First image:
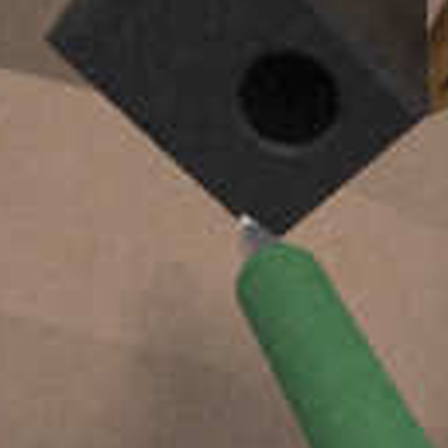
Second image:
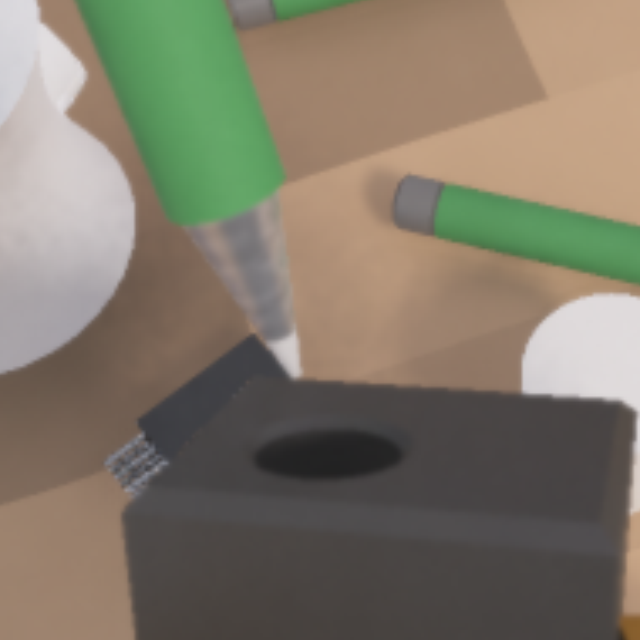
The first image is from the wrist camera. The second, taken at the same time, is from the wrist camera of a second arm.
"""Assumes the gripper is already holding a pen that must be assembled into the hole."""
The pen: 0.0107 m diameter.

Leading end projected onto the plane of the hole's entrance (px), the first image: (244, 218)
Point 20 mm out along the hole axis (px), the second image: (318, 194)
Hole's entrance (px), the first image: (288, 103)
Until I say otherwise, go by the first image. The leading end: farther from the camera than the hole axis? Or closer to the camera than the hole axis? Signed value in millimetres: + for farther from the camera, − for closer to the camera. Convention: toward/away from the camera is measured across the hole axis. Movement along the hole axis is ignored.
+16.7
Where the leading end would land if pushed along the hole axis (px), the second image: (295, 378)
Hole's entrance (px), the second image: (327, 445)
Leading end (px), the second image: (295, 374)
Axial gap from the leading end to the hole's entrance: 0.3 mm
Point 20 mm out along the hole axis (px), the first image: (274, 171)
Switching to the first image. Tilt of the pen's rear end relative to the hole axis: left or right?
Right
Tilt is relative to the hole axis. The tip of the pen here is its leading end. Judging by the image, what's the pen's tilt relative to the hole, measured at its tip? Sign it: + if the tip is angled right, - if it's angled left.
-18.6°
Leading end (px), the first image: (243, 219)
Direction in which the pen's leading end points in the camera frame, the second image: [0.27, 0.77, 0.58]
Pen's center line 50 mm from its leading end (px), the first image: (360, 430)
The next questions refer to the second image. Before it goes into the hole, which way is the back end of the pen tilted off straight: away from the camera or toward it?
The back end is tilted 10.5° toward the camera.
